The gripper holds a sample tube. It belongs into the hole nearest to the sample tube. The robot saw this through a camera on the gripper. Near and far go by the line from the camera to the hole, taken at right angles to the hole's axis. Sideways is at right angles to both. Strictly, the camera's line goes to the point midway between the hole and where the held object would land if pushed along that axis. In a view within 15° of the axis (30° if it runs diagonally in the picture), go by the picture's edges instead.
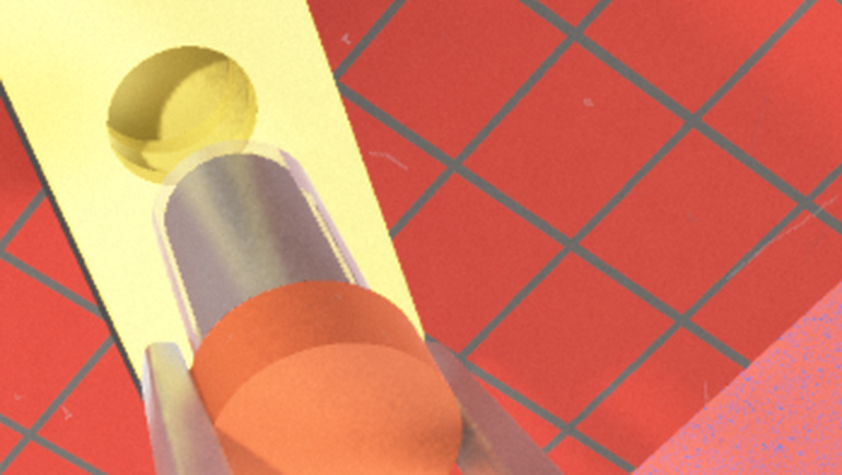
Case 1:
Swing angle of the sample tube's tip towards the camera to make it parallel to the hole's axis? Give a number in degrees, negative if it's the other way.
-1

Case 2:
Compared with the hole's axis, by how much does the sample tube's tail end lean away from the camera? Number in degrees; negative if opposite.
1

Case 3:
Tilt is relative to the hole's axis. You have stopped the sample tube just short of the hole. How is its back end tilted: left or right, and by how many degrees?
Left, 3°

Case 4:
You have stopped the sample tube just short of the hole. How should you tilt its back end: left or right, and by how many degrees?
Right, 3°

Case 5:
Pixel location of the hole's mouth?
(181, 117)

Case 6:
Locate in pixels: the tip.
(231, 209)

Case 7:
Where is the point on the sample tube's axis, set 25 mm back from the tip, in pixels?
(266, 291)

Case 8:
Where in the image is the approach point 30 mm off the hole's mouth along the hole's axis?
(221, 186)

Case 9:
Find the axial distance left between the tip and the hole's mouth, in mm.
38.6

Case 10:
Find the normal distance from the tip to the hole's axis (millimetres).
0.4
